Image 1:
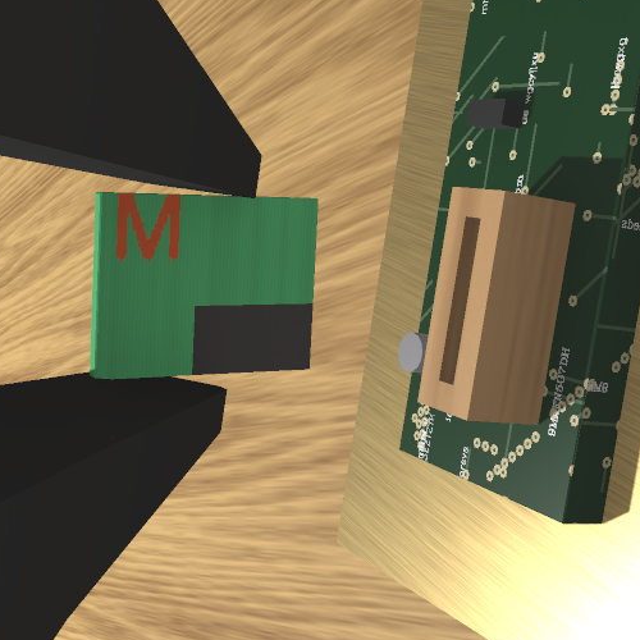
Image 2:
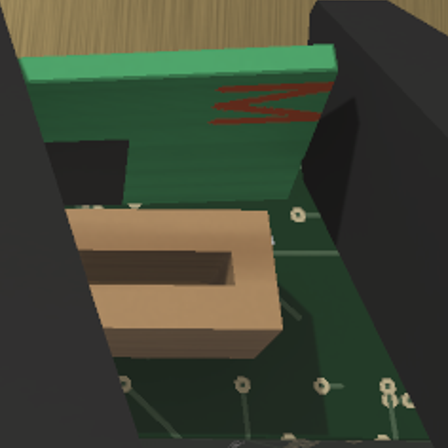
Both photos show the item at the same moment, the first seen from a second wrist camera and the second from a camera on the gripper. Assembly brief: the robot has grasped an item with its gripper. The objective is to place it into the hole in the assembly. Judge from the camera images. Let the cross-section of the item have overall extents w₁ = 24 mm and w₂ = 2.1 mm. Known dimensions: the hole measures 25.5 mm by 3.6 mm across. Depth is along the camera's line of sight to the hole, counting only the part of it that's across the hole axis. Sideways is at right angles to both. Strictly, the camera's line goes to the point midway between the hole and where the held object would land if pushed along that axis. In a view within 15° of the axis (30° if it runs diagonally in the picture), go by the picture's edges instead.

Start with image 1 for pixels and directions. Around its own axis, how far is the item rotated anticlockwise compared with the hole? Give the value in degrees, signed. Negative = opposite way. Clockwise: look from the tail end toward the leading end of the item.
1
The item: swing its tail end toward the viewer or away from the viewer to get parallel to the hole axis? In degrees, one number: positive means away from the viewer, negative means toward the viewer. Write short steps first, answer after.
Leading end at [310, 283]
30 mm back along its center line: [109, 285]
If it were straight, that would be at [111, 259]
The difference has a component of 0.4 px away from the viewer
At about 2.77 px/mm, that's 0.4 / 2.77 = 0.1 mm
Its tail end leans asin(0.1 / 30) = 0° that way
Answer: 0
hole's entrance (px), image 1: [459, 300]
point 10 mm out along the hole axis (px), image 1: [405, 293]
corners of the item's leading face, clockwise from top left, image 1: [311, 198], [319, 198], [310, 369], [302, 366]
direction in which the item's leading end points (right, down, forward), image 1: [0.90, 0.00, 0.44]
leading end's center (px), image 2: [150, 192]
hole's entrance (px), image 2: [111, 267]
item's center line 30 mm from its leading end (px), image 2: [169, 73]
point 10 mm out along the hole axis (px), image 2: [125, 240]
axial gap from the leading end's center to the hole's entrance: 26.5 mm
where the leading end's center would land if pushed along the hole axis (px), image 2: [109, 269]
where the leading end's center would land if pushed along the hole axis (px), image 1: [460, 302]
